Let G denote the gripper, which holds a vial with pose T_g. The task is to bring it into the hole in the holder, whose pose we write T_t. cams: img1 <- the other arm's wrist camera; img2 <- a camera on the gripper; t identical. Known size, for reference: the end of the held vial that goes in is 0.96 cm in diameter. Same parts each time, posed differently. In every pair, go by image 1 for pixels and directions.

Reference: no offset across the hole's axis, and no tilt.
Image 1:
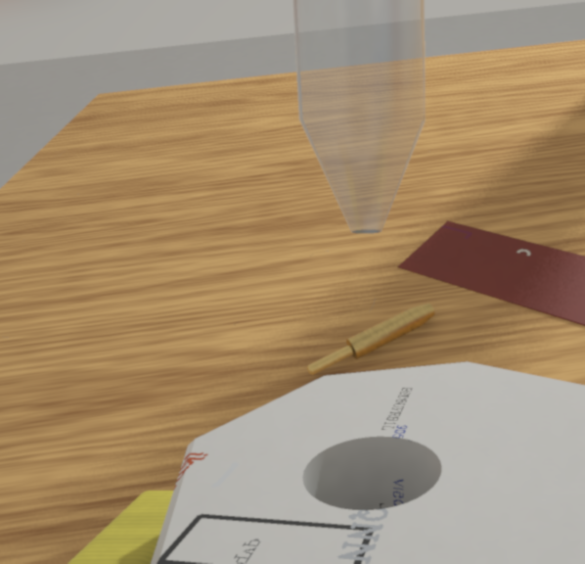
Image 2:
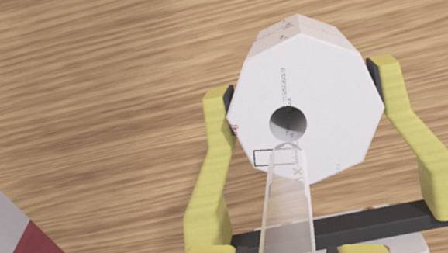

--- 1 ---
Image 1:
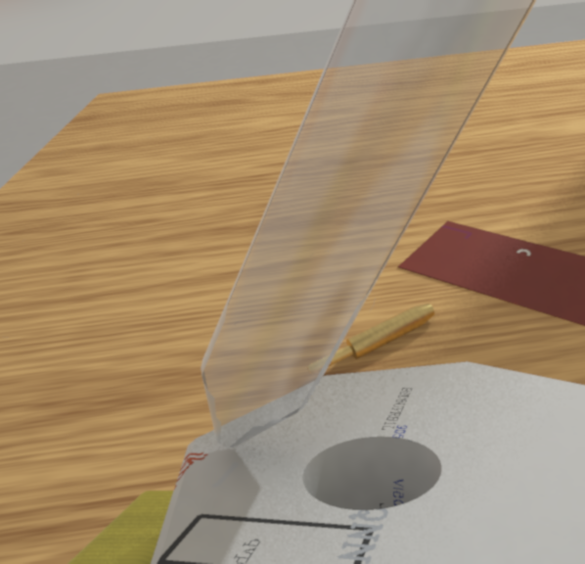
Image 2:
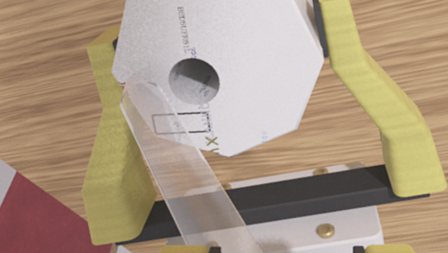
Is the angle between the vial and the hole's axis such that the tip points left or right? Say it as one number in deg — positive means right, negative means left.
-22

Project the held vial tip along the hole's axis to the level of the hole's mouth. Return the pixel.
(230, 449)

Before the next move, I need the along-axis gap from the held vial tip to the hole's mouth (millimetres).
1.3 mm

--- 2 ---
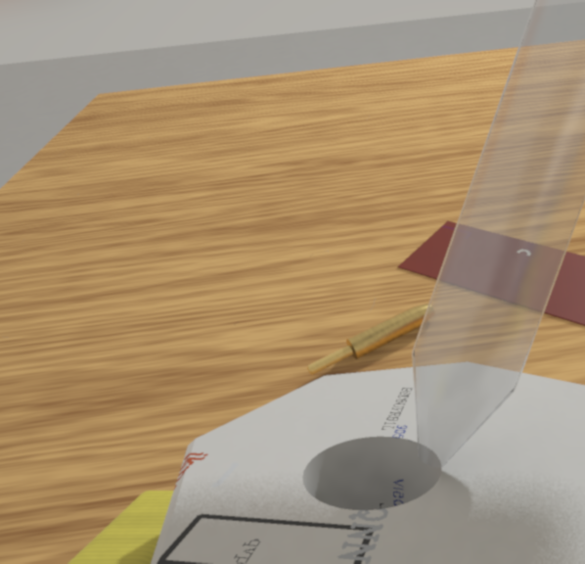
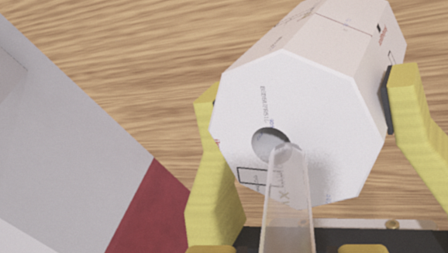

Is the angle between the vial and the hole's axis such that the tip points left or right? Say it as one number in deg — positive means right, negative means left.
-20

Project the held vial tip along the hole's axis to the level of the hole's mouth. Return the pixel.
(431, 470)

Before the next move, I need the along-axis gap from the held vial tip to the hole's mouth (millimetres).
1.0 mm

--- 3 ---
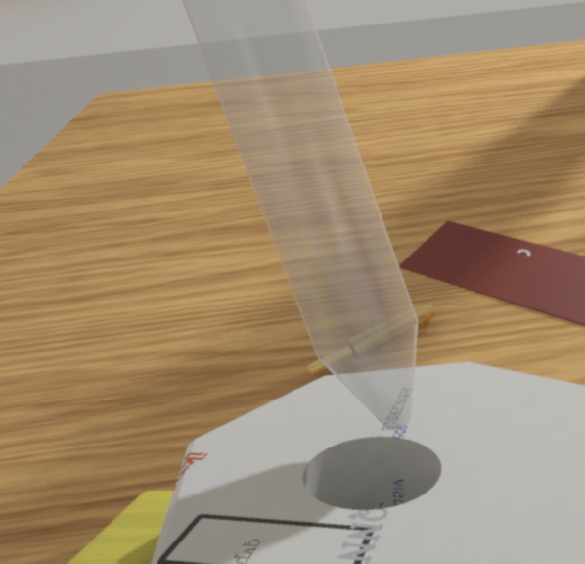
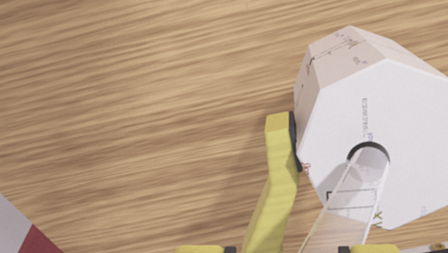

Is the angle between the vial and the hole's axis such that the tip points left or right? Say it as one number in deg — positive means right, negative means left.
18

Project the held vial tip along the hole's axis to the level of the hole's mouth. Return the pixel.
(399, 450)

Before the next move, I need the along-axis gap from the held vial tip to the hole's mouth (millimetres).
2.7 mm

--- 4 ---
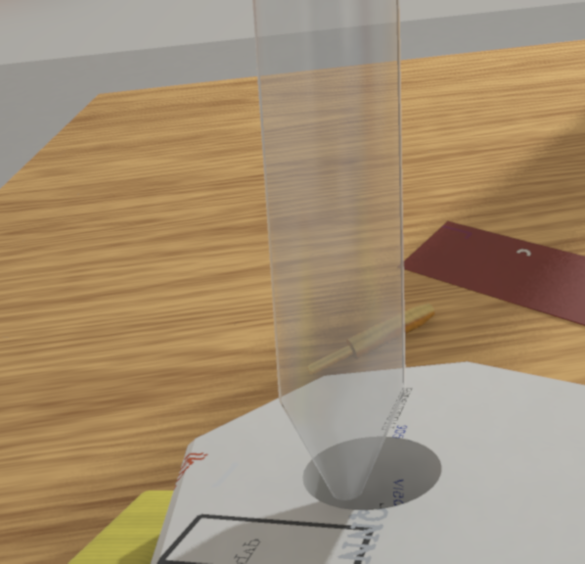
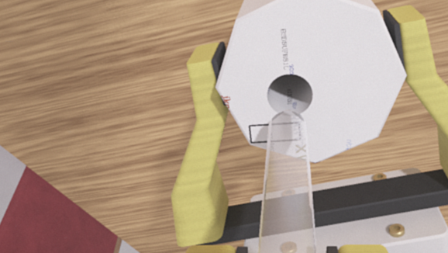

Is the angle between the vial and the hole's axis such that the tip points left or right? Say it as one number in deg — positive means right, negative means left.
0

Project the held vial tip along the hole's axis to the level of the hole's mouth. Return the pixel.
(347, 499)

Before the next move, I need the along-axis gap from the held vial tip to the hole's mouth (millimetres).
0.7 mm

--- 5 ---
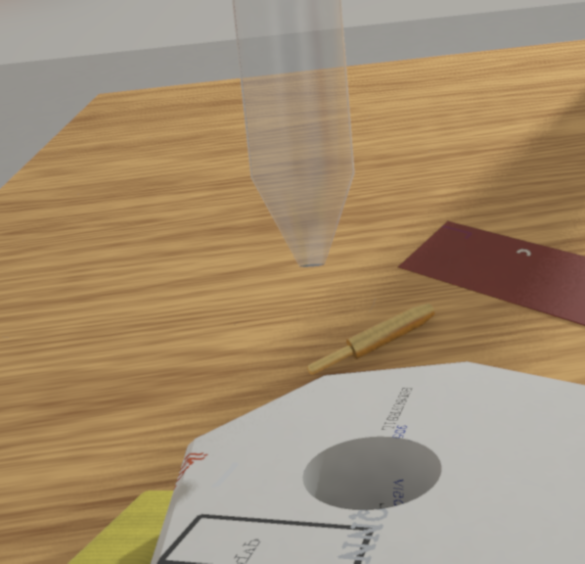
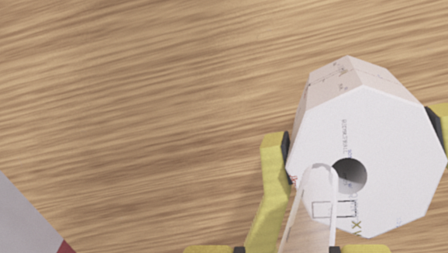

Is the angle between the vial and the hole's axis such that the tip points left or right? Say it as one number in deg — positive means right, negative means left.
2

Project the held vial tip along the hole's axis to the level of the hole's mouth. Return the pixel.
(319, 421)

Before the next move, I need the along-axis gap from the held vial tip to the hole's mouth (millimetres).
16.6 mm
